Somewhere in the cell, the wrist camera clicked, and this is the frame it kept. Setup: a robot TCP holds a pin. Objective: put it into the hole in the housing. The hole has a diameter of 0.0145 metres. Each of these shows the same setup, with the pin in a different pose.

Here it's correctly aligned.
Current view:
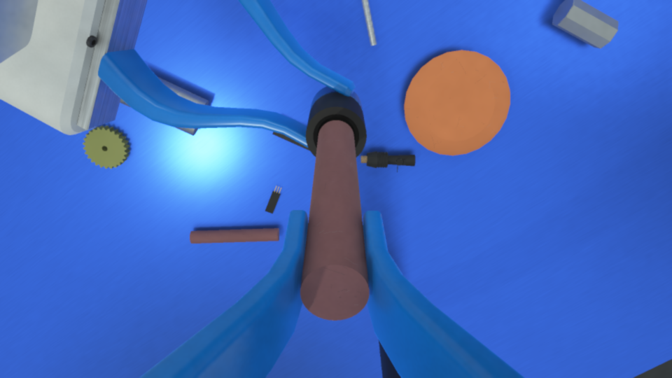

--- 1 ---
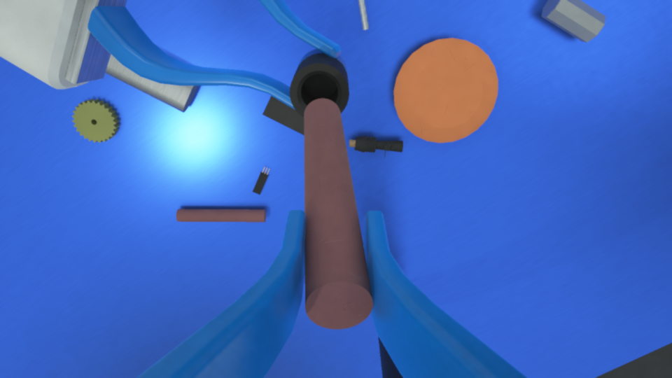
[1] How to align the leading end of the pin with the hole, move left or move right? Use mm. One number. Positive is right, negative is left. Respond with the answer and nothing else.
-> -1.5
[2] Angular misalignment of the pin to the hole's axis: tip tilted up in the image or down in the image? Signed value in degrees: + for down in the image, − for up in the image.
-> -7
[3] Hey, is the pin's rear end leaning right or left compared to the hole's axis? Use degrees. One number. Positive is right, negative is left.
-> 4
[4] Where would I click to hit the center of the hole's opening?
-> (319, 93)
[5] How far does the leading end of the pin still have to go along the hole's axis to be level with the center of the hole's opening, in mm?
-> Hard to tell from nearly end-on: probably 9 to 28 mm. A side view would help.

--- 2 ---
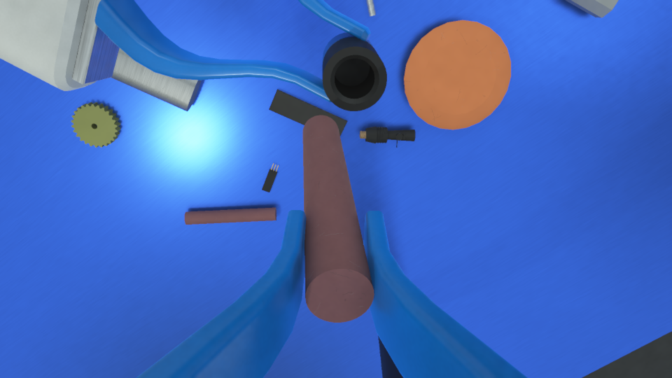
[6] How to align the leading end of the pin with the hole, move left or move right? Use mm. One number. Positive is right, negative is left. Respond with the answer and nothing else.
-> 14.4
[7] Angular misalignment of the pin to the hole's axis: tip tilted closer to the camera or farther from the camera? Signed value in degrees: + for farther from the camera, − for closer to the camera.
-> -1
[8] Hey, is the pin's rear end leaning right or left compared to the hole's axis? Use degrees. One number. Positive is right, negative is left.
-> 2
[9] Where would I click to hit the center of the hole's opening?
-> (354, 79)
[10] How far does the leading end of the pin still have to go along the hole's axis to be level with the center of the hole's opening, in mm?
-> Hard to tell from nearly end-on: probably 0 to 15 mm. A side view would help.

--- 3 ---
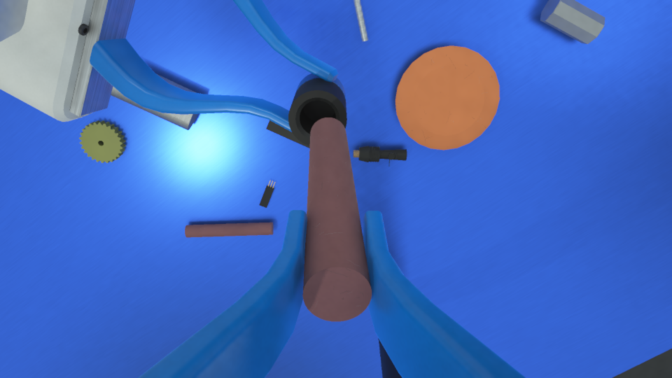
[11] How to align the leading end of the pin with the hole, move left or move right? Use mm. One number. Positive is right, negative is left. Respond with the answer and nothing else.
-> -4.6
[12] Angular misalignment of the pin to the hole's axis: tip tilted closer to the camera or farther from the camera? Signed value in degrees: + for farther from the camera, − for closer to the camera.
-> -1
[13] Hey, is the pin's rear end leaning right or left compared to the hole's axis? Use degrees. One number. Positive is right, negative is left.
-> 2
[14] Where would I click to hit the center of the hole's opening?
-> (317, 119)
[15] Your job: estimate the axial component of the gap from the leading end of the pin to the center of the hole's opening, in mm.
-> 10.4 mm

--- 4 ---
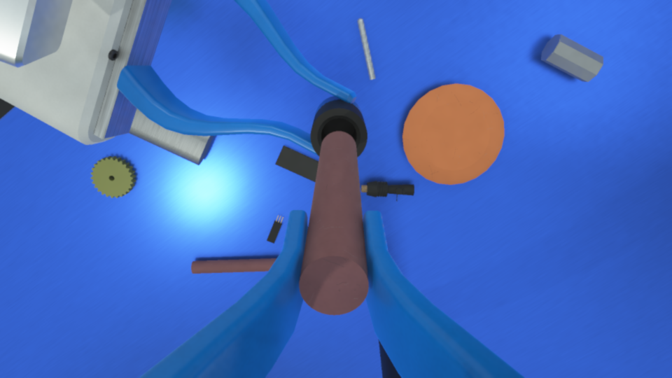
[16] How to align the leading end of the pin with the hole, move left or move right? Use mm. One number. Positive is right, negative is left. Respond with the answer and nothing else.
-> 0.1
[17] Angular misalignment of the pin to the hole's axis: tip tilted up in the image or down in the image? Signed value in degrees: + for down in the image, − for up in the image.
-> -3
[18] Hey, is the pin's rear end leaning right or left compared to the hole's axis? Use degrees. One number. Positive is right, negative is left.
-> -1
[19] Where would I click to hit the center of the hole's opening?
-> (338, 136)
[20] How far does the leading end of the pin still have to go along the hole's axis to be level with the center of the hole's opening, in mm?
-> Hard to tell from nearly end-on: probably 8 to 28 mm. A side view would help.

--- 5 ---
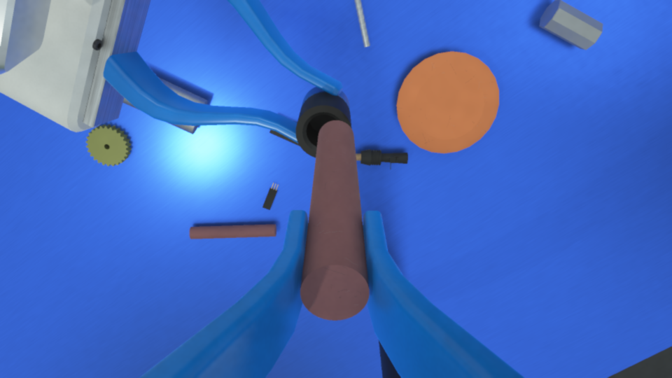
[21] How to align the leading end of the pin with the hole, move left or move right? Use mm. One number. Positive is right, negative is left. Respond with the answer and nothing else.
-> -4.9
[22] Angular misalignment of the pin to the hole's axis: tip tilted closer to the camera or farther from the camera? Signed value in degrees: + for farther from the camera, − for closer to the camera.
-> 0
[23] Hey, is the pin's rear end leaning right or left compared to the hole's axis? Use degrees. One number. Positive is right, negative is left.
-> 0
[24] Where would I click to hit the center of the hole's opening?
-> (323, 132)
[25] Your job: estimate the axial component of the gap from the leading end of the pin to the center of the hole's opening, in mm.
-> 15.3 mm

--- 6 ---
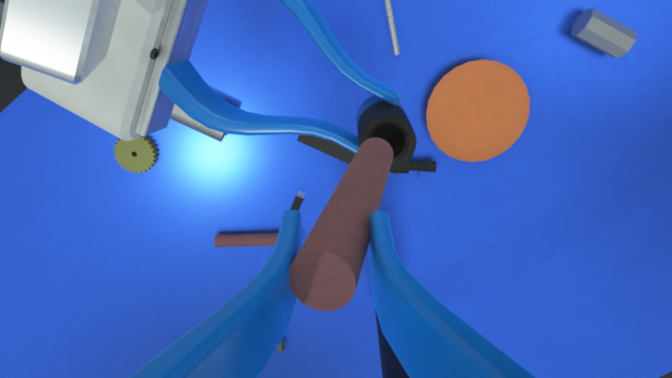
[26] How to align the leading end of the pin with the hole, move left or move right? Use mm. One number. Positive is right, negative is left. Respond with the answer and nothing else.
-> 5.5
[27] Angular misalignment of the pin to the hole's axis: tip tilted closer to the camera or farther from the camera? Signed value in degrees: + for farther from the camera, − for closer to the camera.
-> 7
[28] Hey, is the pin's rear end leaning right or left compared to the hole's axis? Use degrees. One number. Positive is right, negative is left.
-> -9
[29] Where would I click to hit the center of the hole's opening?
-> (387, 143)
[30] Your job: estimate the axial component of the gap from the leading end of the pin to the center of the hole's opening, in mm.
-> 12.4 mm

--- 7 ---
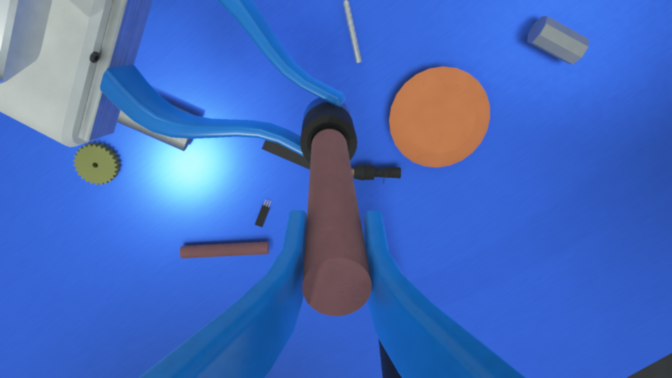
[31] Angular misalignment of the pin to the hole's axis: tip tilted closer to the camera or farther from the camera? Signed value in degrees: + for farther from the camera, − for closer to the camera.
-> 1
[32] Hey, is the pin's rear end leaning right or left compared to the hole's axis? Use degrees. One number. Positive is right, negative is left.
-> 0
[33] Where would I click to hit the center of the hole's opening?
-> (328, 143)
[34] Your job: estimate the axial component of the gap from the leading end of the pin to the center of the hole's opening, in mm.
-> 11.4 mm
